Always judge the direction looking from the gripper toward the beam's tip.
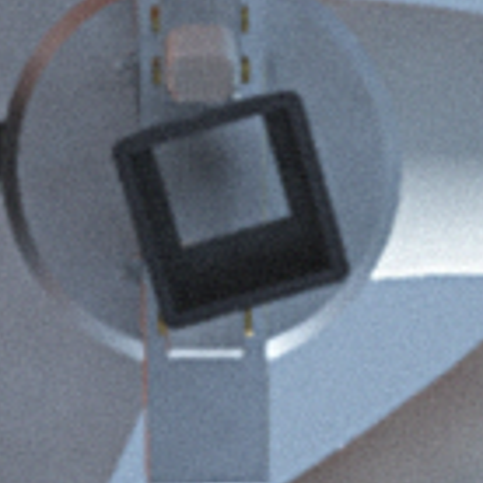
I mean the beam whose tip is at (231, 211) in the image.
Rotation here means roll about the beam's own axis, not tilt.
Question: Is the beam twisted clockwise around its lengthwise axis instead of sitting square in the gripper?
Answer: yes

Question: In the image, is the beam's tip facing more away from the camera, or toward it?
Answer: toward
